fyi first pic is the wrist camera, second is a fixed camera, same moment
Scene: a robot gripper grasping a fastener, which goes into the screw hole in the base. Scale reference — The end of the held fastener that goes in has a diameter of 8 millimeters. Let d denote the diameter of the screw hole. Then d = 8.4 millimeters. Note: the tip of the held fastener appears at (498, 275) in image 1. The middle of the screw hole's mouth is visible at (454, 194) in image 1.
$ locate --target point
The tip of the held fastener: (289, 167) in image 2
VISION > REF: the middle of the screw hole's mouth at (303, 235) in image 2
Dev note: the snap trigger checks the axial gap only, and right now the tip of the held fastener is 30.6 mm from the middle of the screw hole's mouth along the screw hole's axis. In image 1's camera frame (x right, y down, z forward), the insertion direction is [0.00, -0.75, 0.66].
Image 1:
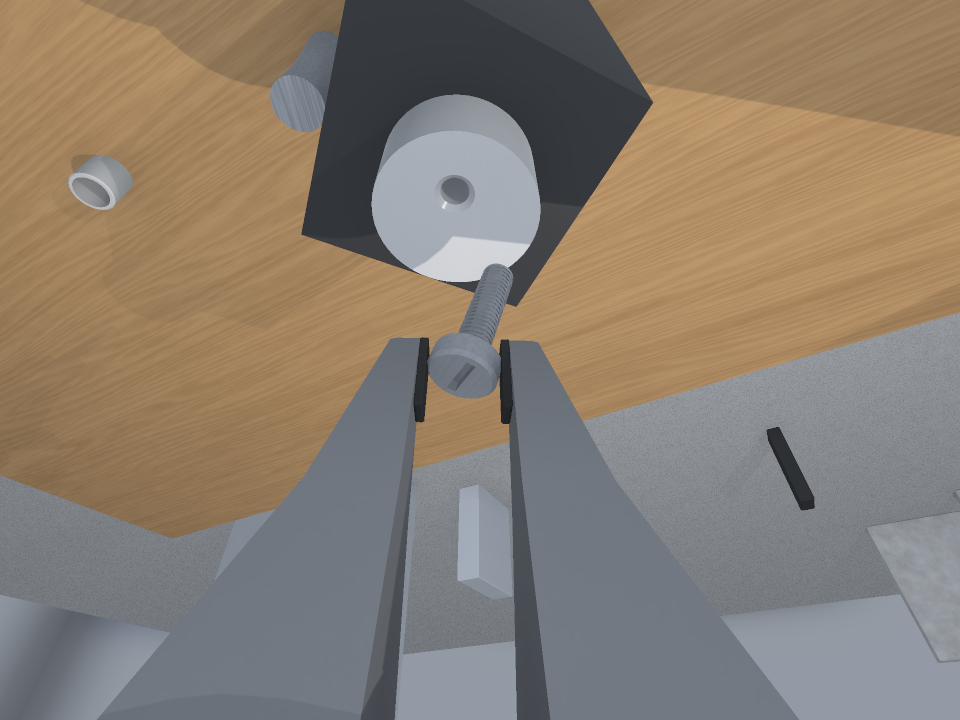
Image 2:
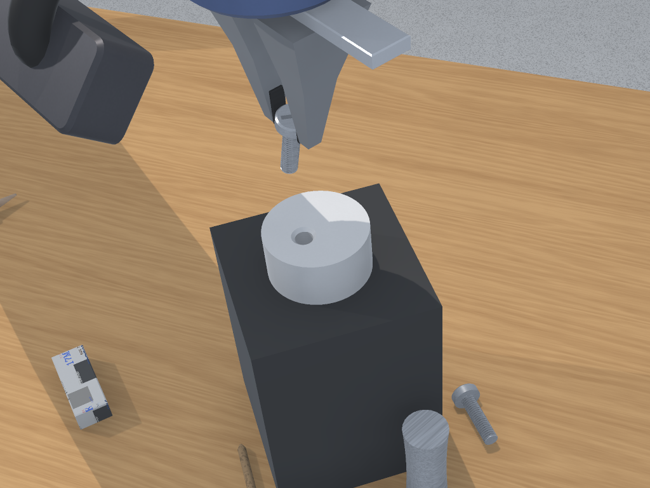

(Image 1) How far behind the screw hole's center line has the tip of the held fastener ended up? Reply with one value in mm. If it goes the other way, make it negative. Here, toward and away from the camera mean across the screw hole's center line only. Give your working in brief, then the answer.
Image 1: tip at (498, 275), screw hole at (454, 194)
Image 2: tip at (289, 167), screw hole at (303, 235)
Let g be the gap along the axis, d the offset away from image 1's camera, and s the offset to the right in image 1
s ≈ 11.8 mm
In image 1 it looks 18.5 mm out along the axis: 0.49 g + 0.87 d - 0.07 s = 18.5
In image 2 it looks 30.7 mm out along the axis: 0.72 g + 0.39 d + 0.58 s = 30.7
Solving: g = 30.4 mm, d = 5.1 mm
So: 5.1

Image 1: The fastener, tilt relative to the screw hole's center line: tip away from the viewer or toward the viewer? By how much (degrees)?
0°
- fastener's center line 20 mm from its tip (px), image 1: (478, 329)
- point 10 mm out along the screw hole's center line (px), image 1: (453, 213)
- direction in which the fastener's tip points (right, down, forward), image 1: [0.25, -0.72, 0.65]
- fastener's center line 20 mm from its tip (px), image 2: (291, 138)
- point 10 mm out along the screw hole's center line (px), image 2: (301, 219)
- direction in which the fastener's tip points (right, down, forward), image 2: [-0.08, 0.55, 0.83]
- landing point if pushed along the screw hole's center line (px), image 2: (296, 217)
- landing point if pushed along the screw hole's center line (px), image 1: (495, 210)

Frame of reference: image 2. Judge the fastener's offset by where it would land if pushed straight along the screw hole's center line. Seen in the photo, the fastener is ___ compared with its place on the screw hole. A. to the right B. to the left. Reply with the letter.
B

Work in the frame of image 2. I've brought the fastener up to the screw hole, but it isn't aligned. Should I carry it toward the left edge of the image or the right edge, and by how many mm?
The right edge, 2.3 mm
